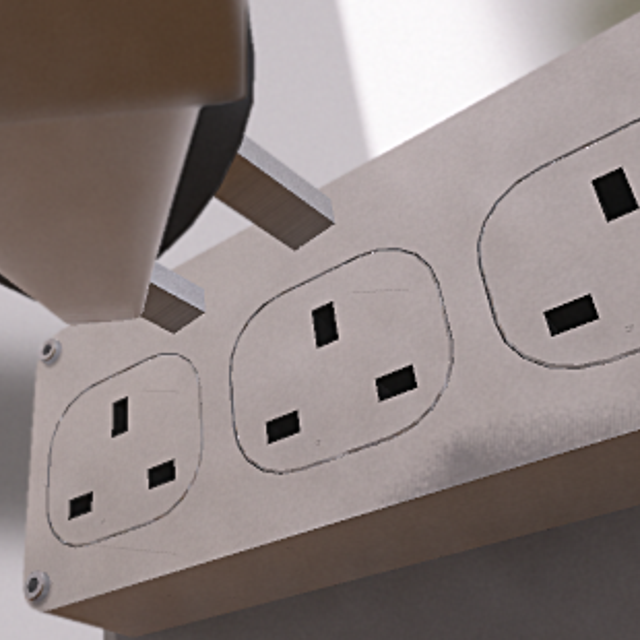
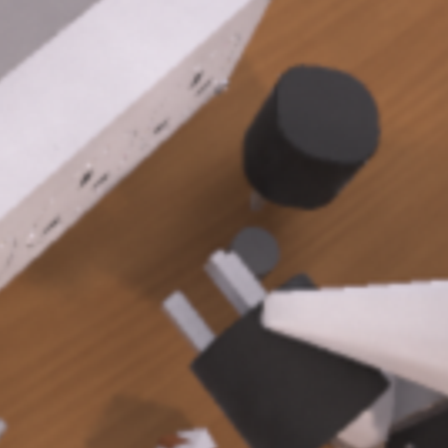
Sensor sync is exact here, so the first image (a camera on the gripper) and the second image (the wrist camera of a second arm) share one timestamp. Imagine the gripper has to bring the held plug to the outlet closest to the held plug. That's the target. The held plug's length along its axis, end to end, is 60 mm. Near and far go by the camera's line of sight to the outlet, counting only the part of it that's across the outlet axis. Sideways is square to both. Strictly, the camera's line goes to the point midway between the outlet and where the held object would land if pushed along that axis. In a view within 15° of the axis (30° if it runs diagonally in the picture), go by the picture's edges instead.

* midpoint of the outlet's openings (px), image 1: [330, 359]
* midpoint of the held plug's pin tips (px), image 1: [243, 218]
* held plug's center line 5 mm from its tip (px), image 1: [217, 201]
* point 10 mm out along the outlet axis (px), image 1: [299, 334]
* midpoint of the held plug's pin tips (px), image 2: [205, 267]
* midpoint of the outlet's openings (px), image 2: [81, 189]
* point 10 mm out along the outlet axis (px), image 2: [106, 213]
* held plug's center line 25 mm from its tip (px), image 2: [258, 335]
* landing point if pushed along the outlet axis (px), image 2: [104, 171]
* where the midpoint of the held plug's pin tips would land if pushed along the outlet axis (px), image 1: [384, 346]

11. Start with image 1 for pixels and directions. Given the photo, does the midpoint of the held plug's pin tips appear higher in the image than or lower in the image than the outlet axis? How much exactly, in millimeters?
8 mm higher

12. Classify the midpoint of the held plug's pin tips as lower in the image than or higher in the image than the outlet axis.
higher

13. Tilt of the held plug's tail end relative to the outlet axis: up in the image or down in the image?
down

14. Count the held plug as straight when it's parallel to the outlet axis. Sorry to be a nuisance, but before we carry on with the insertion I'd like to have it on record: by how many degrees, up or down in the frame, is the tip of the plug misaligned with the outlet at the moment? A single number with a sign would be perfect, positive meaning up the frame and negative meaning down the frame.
+7°

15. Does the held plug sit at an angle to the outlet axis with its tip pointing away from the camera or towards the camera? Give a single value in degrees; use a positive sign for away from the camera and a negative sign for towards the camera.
-5

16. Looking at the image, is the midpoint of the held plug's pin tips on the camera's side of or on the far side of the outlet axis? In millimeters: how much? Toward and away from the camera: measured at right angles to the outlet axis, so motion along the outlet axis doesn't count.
7 mm to the camera's side

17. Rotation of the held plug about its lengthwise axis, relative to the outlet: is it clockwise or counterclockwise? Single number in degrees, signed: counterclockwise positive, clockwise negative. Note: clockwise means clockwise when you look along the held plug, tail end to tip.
1

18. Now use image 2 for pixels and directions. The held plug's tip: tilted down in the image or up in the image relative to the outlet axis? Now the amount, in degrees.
7° up

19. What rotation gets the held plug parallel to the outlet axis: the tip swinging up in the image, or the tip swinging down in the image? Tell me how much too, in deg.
7° down

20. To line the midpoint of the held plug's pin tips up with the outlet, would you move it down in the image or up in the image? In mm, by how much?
8 mm down

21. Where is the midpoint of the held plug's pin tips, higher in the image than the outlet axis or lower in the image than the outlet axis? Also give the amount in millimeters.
8 mm higher
